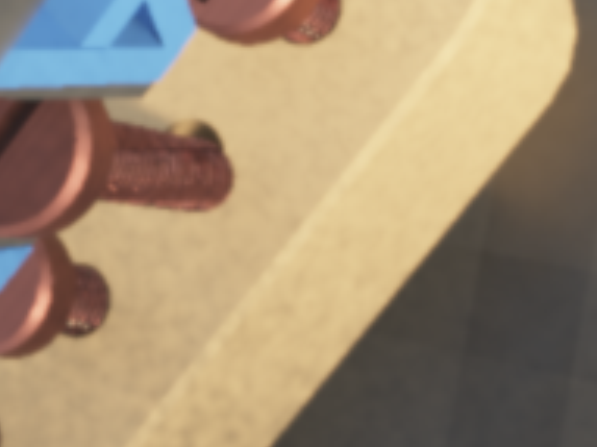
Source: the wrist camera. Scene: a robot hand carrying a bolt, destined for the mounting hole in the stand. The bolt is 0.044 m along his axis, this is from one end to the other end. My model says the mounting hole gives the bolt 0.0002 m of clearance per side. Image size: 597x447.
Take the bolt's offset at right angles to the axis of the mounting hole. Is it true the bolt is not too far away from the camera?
Yes
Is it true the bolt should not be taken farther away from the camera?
No
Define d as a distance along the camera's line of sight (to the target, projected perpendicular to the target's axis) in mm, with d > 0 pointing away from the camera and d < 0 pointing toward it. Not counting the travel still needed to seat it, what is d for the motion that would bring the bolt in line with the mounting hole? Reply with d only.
3
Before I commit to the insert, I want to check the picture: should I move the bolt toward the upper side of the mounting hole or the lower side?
Move it toward the upper side in the picture.
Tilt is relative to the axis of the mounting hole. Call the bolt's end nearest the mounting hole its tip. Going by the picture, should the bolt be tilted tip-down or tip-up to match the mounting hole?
tip-down
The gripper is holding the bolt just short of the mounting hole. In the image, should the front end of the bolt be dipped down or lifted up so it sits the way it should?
down
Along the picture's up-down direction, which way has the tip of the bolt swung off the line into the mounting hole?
Upward
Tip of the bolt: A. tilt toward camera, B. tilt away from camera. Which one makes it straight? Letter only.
A
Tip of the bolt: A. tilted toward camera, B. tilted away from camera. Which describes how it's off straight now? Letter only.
B
